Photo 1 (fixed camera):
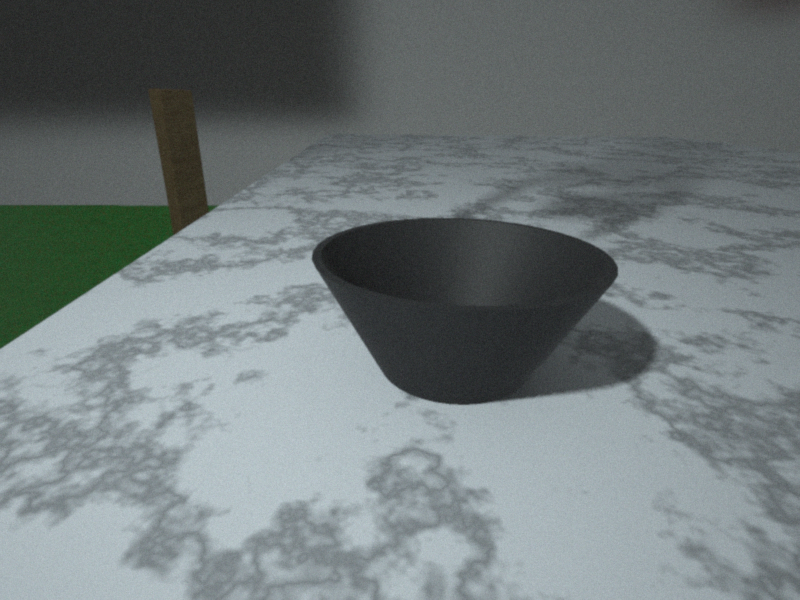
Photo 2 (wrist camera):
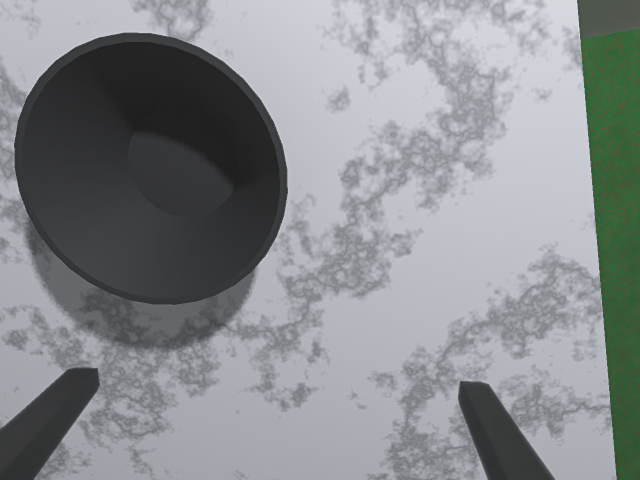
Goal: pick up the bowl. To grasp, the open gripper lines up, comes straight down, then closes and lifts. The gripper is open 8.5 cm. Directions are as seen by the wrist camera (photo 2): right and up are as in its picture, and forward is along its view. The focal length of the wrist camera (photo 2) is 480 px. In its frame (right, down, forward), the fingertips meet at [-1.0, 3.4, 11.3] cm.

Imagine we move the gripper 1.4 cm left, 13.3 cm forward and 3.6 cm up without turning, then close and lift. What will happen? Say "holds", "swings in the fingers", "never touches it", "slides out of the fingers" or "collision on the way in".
swings in the fingers
